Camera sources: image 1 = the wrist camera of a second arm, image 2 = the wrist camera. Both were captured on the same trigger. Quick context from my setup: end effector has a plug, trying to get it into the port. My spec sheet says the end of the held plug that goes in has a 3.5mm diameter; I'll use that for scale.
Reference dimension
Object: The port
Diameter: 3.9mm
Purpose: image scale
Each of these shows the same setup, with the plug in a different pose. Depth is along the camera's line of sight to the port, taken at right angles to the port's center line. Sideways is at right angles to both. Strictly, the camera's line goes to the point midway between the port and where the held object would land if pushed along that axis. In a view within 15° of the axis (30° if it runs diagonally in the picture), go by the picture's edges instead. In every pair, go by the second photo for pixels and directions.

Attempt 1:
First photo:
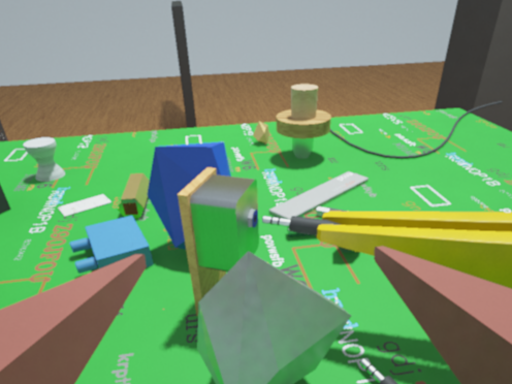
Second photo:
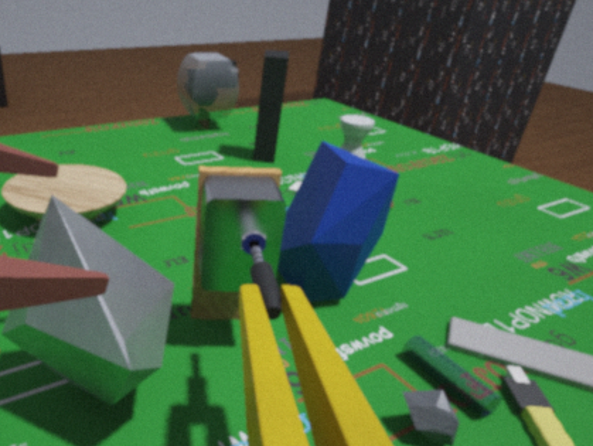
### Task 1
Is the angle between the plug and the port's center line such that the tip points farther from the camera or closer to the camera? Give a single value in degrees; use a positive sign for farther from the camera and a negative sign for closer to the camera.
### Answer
0
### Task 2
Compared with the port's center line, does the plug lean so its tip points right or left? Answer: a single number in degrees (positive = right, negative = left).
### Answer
0
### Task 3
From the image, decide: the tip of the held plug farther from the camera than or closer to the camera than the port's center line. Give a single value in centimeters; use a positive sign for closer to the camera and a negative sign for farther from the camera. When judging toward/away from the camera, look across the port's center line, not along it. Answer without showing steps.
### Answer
0.00
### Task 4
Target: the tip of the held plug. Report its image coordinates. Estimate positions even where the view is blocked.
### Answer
(255, 249)
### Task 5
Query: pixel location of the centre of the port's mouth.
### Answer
(254, 244)
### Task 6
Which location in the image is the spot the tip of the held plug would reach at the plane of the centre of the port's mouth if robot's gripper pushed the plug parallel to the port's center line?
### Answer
(254, 244)

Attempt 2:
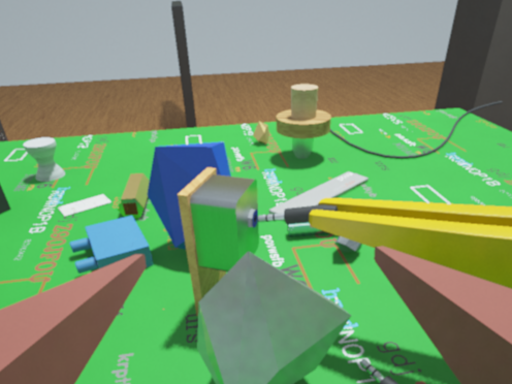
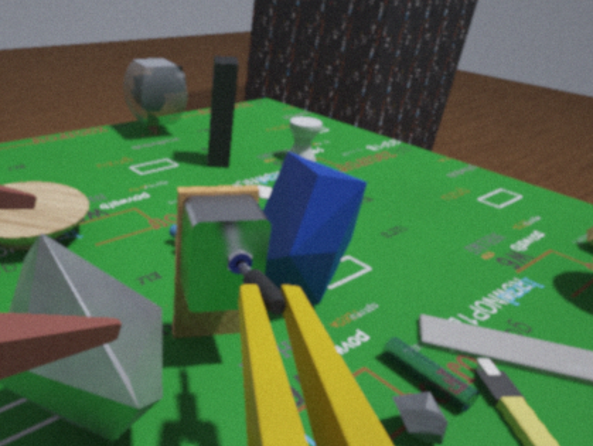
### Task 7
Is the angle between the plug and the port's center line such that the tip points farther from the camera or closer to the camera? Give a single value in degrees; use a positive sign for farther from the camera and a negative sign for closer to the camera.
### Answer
12
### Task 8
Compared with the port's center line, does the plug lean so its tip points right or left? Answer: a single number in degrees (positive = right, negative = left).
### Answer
-7
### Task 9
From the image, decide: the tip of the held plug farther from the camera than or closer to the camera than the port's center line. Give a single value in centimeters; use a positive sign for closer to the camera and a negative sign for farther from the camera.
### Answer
0.00
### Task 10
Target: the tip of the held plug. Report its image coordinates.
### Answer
(241, 266)
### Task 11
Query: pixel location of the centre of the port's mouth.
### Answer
(240, 263)
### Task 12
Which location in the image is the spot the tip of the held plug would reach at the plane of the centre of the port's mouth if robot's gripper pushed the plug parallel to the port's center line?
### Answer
(240, 263)

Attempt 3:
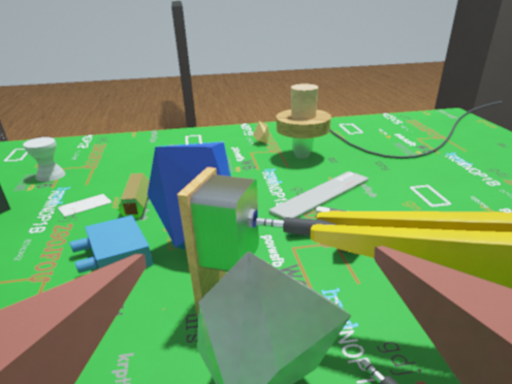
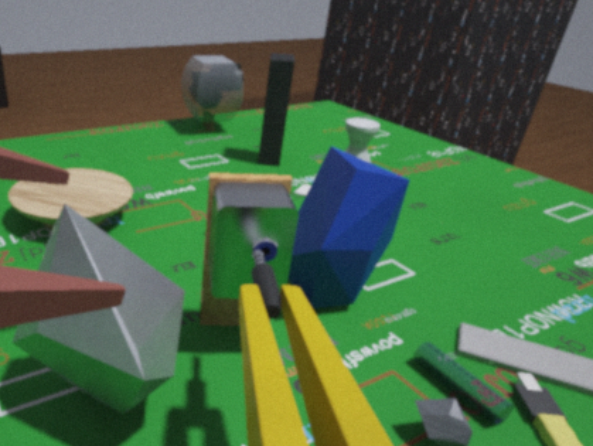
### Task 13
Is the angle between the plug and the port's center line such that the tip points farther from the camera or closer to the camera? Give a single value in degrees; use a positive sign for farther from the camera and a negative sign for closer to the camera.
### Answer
4
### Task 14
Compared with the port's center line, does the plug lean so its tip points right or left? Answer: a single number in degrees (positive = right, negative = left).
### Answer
1
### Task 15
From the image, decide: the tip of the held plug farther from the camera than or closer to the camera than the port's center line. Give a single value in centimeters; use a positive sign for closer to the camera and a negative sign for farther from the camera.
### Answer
0.13
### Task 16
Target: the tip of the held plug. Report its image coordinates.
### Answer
(257, 253)
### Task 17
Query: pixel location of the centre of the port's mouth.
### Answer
(265, 251)
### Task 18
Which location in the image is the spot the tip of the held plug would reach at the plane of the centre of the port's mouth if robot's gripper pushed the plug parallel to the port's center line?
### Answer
(257, 250)
